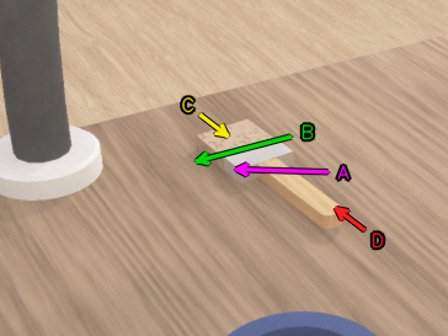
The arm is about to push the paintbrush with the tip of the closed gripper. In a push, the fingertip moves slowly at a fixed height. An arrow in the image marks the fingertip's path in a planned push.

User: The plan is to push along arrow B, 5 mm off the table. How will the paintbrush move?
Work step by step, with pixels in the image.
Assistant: The push goes from (290, 136) to (197, 161).
In the image, it goes mostly left.
The center of mass is at (264, 165).
The push's line passes above the center of mass.
Pushing left, above the center of mass, turns it counterclockwise.
Answer: It slides, and turns counterclockwise by about 40° (seen from above).
